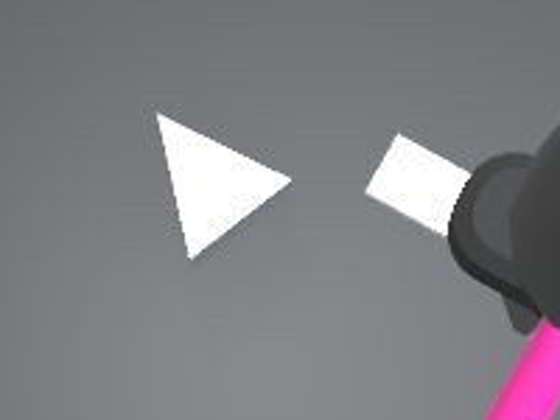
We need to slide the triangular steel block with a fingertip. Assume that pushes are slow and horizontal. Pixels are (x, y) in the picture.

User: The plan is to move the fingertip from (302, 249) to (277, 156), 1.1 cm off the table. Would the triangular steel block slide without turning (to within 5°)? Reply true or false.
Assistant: false
